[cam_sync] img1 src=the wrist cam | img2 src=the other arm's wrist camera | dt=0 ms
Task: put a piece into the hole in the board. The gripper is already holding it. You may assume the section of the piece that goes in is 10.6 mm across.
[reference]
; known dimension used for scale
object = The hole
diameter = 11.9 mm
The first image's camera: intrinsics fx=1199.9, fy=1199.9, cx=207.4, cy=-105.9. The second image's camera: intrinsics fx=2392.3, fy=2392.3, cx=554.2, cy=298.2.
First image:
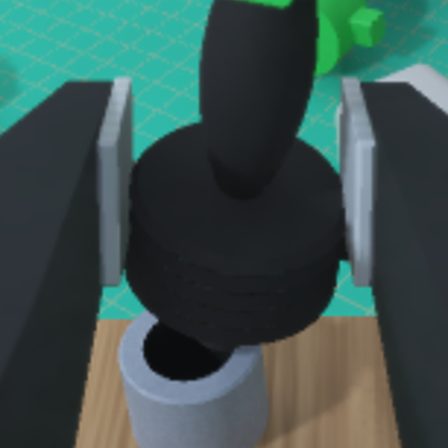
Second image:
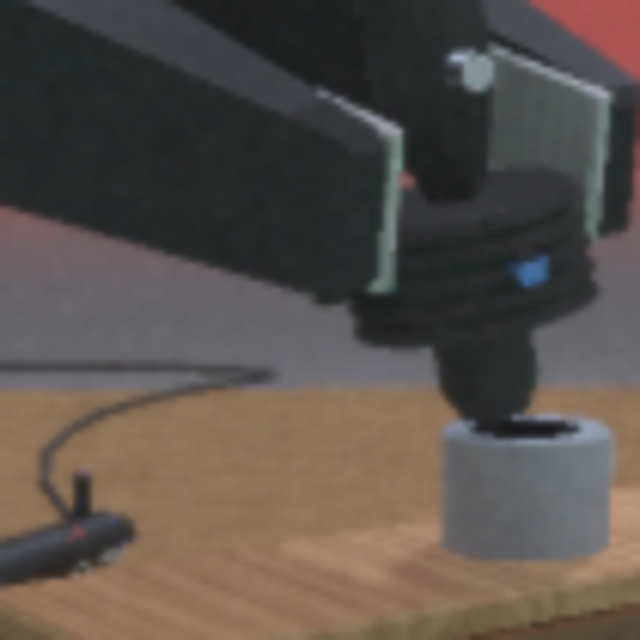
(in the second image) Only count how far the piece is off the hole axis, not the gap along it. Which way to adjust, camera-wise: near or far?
Far.

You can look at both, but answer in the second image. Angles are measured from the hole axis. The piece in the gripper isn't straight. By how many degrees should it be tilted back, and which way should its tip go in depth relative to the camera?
7°, tip toward the camera

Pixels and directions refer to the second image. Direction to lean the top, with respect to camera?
Away from the camera.

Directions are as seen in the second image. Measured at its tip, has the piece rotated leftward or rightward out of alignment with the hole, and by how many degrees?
Rightward, 10°

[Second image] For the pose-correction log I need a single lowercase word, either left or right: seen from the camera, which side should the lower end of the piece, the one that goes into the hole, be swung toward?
left
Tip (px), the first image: (220, 327)
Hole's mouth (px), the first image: (189, 343)
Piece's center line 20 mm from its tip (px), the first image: (237, 205)
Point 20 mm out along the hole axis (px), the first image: (169, 221)
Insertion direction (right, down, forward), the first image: [0.11, 0.89, 0.43]
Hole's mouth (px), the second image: (525, 428)
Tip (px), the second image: (495, 412)
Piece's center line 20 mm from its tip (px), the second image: (461, 229)
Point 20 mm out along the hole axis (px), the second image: (525, 241)
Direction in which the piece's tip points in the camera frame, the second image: [0.17, 0.95, 0.24]
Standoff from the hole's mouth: 2.3 mm
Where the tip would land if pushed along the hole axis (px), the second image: (495, 433)
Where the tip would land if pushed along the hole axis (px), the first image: (222, 341)

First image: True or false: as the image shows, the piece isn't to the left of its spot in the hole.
True

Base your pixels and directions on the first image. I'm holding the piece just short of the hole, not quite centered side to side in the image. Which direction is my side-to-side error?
Rightward.
